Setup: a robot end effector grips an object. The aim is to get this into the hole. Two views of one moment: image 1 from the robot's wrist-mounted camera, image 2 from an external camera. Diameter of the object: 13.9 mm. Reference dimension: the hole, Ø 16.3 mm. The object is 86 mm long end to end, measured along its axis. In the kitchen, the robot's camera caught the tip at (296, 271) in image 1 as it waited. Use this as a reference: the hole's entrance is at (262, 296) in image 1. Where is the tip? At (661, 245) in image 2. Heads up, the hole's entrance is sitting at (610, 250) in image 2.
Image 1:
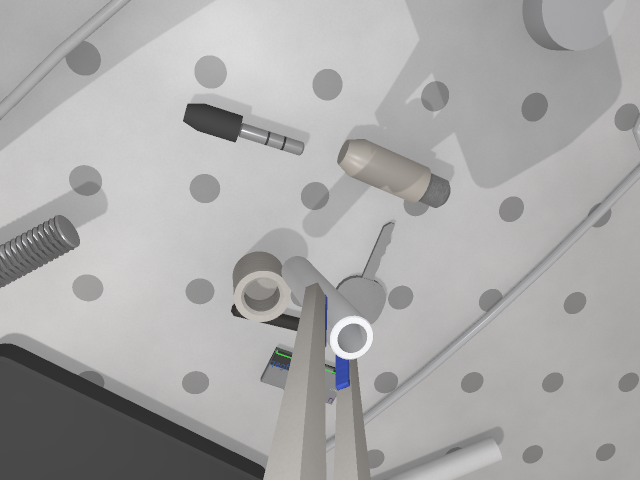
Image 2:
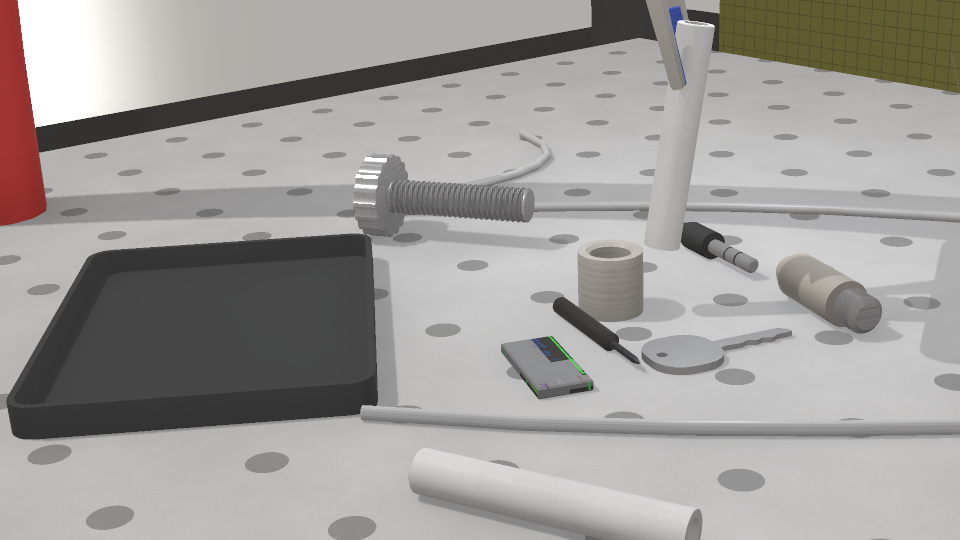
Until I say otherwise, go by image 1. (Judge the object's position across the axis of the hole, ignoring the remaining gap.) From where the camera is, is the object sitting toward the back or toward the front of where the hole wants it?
front
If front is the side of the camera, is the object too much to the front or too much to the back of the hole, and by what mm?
Too much to the front, 8.8 mm.
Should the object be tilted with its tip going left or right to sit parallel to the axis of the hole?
Right
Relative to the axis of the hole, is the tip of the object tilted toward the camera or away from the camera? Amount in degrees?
7 degrees away
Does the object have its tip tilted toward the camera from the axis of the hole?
No
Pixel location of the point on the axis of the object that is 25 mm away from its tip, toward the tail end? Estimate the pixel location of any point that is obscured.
(308, 285)
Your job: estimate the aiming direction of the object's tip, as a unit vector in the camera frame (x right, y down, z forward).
[-0.24, -0.18, 0.95]
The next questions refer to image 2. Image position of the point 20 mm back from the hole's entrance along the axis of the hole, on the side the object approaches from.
(609, 200)
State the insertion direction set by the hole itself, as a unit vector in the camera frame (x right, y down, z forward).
[0.05, 0.94, 0.34]
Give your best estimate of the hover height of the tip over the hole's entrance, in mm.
2.1
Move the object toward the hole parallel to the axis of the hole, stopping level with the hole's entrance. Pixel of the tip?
(661, 250)
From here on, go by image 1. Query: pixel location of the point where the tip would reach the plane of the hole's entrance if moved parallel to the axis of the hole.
(296, 269)
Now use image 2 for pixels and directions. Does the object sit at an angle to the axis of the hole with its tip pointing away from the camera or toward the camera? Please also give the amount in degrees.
4 degrees toward
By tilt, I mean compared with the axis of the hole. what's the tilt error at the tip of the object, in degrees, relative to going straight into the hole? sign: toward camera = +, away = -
+4°
